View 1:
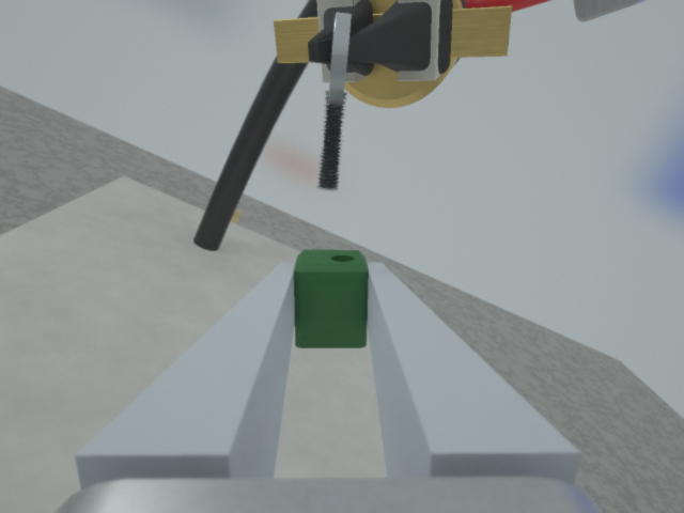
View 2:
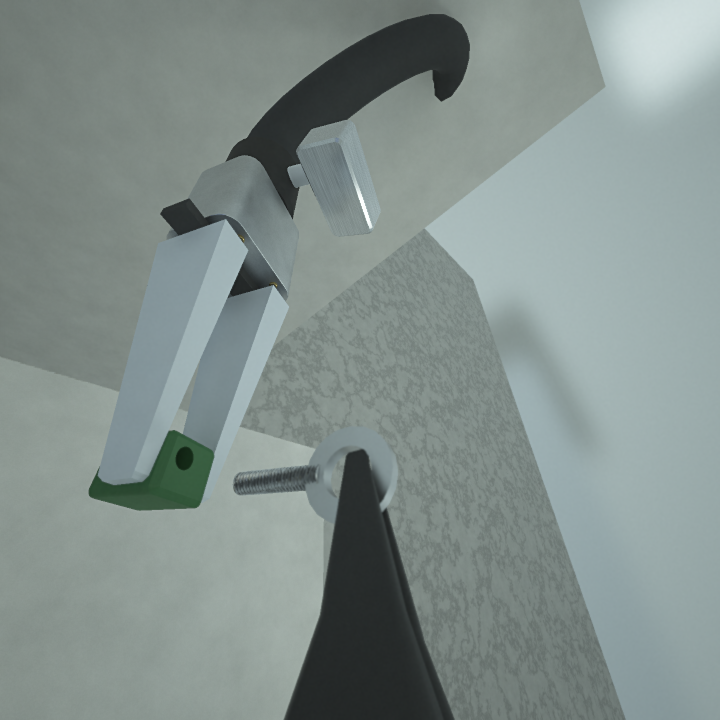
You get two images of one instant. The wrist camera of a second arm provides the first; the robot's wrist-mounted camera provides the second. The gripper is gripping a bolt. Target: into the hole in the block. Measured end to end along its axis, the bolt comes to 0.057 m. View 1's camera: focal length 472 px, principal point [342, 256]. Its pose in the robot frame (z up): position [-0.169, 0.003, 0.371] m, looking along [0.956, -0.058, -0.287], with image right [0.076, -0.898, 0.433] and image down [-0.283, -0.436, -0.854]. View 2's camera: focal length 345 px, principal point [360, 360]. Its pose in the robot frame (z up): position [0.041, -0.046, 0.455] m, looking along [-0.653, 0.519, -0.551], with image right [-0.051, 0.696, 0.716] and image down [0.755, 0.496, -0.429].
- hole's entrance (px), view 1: [342, 258]
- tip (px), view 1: [327, 189]
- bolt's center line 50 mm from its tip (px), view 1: [341, 37]
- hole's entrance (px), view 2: [184, 458]
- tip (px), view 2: [240, 483]
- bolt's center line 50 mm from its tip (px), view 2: [373, 471]
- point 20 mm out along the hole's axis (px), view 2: [230, 453]
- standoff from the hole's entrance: 2.30 cm
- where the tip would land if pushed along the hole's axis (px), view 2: [187, 487]
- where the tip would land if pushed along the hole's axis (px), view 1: [327, 251]

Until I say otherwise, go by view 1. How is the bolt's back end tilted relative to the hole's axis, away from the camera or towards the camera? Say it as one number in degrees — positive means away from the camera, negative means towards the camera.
1

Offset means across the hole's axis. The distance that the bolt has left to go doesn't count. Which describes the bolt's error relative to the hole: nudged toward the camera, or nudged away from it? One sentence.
It's nudged away from the camera.

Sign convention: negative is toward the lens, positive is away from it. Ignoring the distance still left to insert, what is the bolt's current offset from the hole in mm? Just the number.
8.9

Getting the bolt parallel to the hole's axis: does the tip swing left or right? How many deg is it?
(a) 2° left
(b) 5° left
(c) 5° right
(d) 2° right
c
